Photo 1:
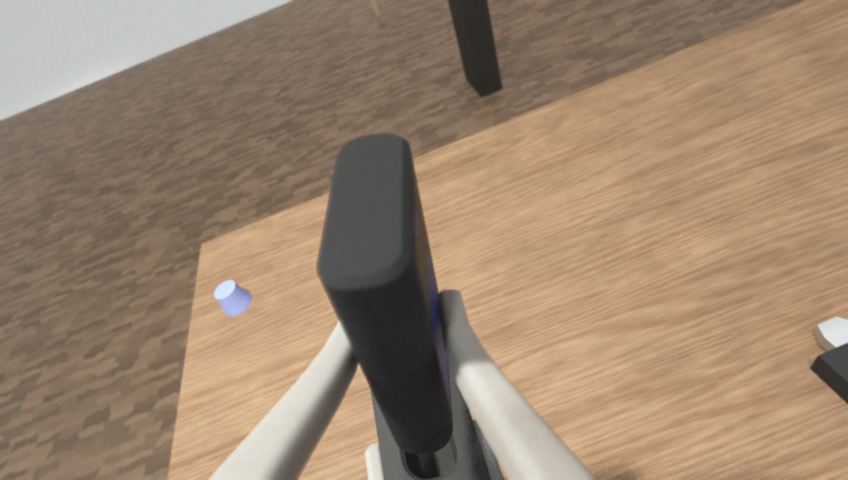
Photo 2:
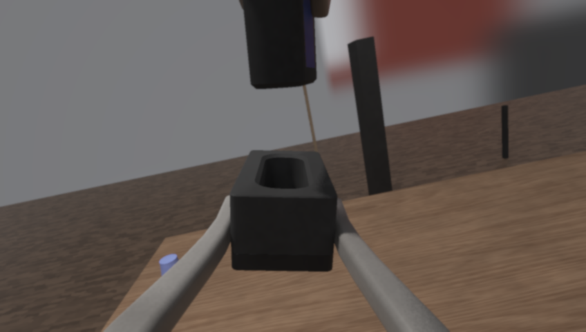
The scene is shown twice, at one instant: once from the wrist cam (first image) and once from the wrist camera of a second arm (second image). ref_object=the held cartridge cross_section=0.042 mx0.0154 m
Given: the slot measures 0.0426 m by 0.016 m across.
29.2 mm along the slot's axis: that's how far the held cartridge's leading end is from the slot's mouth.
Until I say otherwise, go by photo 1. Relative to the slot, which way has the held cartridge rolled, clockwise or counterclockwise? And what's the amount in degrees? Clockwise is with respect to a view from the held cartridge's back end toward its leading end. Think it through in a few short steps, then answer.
Across its leading end, its midline runs from (399, 380) to (444, 375)
Matched to the slot, that would run from (399, 384) to (443, 372)
So it's rolled about 11° clockwise
Final answer: Clockwise, 11°

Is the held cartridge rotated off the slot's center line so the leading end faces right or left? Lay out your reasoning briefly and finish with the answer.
Leading end at (421, 378)
50 mm back along its center line: (385, 254)
If it were straight, that would be at (407, 248)
The difference has a component of 22.6 px left
At about 4.94 px/mm, that's 22.6 / 4.94 = 4.6 mm
Its back end leans asin(4.6 / 50) = 5° that way, so its leading end points right
Final answer: Right

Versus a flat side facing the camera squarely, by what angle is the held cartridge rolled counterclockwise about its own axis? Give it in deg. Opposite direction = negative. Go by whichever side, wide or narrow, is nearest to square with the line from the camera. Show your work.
Across its leading end, its midline runs from (399, 380) to (444, 375)
Square to the camera, that would run from (400, 385) to (443, 371)
So it's rolled about 13° clockwise
Final answer: -13

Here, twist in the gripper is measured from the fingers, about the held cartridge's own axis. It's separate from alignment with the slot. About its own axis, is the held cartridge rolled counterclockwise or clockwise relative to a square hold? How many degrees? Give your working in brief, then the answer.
Across its leading end, its midline runs from (399, 380) to (444, 375)
Square in the fingers, that would run from (399, 380) to (444, 376)
So it's rolled about 0°
Final answer: 0°

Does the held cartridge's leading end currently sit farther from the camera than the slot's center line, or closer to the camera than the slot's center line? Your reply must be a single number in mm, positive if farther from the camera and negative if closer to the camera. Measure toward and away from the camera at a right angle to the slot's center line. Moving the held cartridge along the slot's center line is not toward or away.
-5.9

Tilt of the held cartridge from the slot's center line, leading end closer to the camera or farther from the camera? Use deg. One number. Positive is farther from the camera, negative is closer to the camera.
1
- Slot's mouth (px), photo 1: (421, 409)
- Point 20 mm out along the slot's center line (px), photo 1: (417, 377)
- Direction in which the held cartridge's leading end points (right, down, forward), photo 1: [0.15, 0.70, 0.69]
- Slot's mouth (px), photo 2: (284, 167)
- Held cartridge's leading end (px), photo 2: (288, 85)
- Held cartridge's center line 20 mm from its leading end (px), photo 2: (284, 17)
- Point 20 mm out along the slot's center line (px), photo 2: (285, 112)
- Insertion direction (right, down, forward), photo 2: [-0.03, 0.96, 0.27]
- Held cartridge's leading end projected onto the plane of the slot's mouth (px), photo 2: (286, 172)
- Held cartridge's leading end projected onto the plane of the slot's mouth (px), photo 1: (427, 426)
